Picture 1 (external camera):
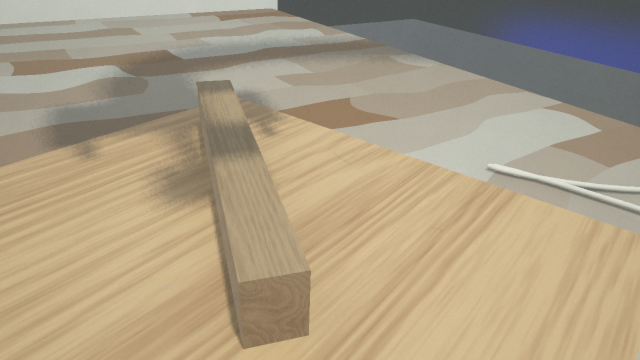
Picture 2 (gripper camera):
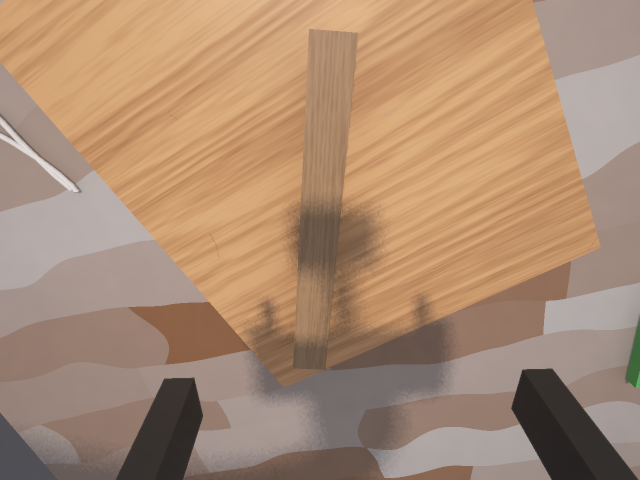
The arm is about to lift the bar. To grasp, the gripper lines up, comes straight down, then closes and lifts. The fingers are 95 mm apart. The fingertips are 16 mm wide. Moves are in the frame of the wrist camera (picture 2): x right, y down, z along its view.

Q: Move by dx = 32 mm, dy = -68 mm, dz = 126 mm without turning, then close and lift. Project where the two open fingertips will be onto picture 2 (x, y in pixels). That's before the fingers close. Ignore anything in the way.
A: (312, 206) and (460, 202)

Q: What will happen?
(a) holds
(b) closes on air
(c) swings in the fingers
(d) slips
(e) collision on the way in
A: e

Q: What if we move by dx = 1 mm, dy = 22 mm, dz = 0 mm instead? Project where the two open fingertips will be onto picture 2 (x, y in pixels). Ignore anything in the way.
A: (201, 468) and (517, 460)

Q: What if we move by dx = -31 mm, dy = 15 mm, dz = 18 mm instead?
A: (127, 418) and (400, 411)

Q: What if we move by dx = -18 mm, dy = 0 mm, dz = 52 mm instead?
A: (197, 346) and (412, 340)

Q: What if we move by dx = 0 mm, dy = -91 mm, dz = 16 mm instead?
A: (214, 111) and (491, 103)

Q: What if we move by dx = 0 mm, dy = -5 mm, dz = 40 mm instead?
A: (231, 342) and (463, 336)

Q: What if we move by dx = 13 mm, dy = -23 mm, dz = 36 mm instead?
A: (261, 299) and (500, 293)

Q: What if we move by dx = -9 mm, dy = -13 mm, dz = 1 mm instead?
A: (171, 351) and (485, 342)

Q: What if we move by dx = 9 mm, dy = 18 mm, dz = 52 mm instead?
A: (259, 386) and (474, 380)
